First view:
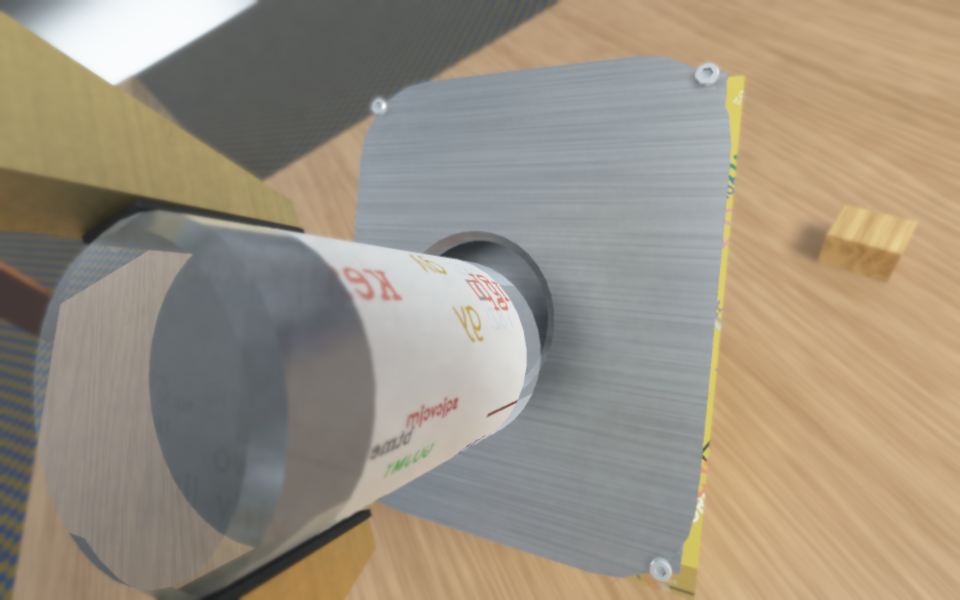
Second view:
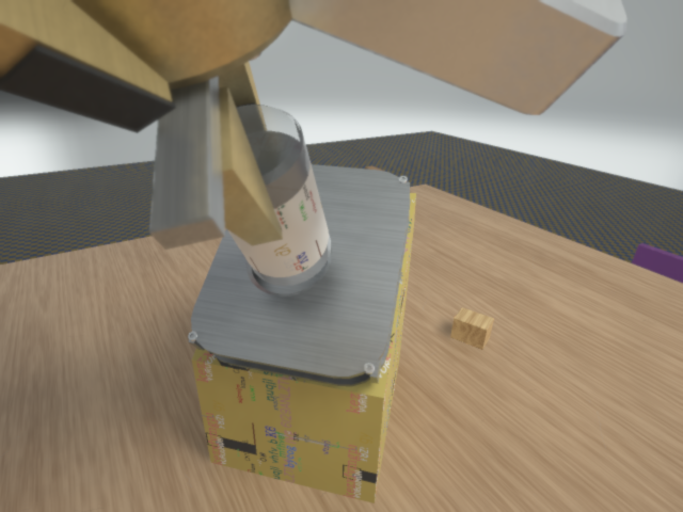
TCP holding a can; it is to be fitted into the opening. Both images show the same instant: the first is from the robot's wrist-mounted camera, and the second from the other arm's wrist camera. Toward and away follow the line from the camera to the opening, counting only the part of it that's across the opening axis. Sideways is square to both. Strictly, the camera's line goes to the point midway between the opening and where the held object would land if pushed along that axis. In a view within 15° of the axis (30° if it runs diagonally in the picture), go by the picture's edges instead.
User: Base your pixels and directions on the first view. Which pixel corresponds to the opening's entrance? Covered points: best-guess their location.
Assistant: [470, 318]
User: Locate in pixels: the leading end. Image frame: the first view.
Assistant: [460, 348]
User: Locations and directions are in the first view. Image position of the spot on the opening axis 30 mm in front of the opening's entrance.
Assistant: [397, 322]
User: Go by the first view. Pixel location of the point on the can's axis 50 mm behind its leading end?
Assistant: [261, 383]
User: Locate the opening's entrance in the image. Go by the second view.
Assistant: [288, 256]
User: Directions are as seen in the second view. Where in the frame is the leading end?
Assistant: [290, 250]
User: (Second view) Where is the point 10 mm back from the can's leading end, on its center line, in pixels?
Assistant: [285, 238]
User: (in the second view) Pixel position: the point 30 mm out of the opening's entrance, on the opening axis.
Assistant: [272, 220]
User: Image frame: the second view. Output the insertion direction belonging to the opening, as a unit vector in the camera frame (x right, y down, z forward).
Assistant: [0.11, 0.50, 0.86]
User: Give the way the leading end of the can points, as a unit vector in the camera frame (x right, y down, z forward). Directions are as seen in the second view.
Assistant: [0.11, 0.50, 0.86]
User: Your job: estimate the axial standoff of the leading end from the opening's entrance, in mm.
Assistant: 15.9 mm
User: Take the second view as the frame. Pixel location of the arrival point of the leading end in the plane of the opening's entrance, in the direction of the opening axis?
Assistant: [298, 267]
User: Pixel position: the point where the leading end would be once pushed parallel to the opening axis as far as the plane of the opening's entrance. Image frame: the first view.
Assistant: [492, 343]
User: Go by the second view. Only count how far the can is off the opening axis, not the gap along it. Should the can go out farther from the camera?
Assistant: Yes
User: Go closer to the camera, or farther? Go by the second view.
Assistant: Farther.
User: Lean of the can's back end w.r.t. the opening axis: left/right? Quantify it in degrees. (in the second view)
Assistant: 0°
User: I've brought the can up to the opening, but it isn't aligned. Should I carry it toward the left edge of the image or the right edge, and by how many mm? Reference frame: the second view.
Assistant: The left edge, 2.0 mm
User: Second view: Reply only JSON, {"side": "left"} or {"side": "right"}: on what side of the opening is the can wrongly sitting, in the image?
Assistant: {"side": "right"}
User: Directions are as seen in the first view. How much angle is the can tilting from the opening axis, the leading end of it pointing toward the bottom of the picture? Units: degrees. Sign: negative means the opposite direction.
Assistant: 0
